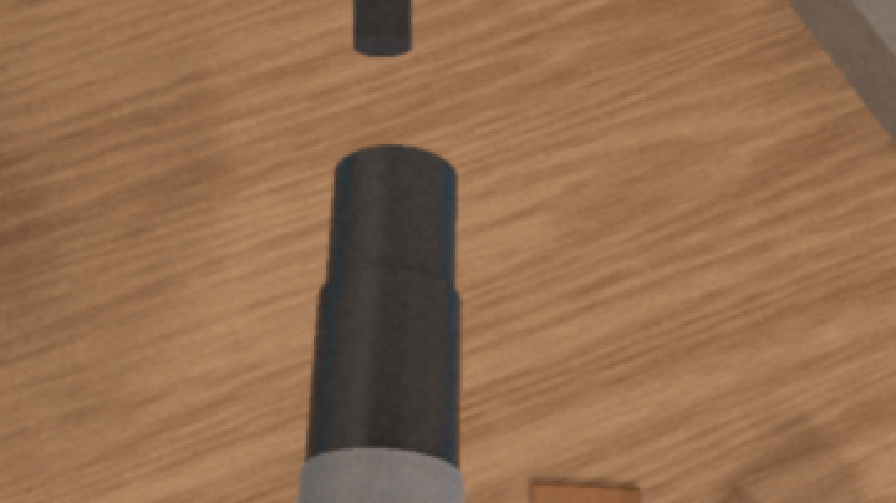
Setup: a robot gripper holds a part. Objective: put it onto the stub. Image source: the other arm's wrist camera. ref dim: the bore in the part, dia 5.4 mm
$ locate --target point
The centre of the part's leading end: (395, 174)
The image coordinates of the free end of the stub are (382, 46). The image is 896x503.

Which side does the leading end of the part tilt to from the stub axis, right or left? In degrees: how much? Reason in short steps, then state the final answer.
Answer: Leading end at (395, 174)
20 mm back along its center line: (384, 412)
If it were straight, that would be at (395, 426)
The difference has a component of 11.5 px left
At about 13.24 px/mm, that's 11.5 / 13.24 = 0.9 mm
Its rear end leans asin(0.9 / 20) = 3° that way, so its leading end points right
So: 3° right
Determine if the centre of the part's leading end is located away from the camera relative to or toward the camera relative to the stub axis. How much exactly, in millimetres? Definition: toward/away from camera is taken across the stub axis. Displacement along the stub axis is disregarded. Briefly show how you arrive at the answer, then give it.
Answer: Leading end at (395, 174), stub at (382, 46)
Gap along the axis ≈ 11.4 mm
Pushed straight on, it lands at (395, 46)
Its miss has a component of 0.3 px toward the camera
Scale that way ≈ 4.34 px/mm
Offset = 0.3 / 4.34 = 0.1 mm
So: 0.1 mm toward
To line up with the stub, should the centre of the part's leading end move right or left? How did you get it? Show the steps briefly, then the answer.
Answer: Leading end at (395, 174), stub at (382, 46)
Gap along the axis ≈ 11.4 mm
Pushed straight on, it lands at (395, 46)
Its miss has a component of 13.2 px right
Scale that way ≈ 11.6 px/mm
Offset = 13.2 / 11.6 = 1.1 mm
So: Left
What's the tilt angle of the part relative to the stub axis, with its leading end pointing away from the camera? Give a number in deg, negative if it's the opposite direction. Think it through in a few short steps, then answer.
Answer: If it were straight, the part would be seen about 73° from end-on
It's seen about 61° from end-on
Its rear end leans 73 - 61 = 12° toward the camera, so its leading end points away from the camera
So: 12
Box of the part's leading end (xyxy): [334, 142, 458, 204]
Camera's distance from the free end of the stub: 12.5 cm
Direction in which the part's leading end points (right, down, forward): [0.05, -0.79, 0.62]
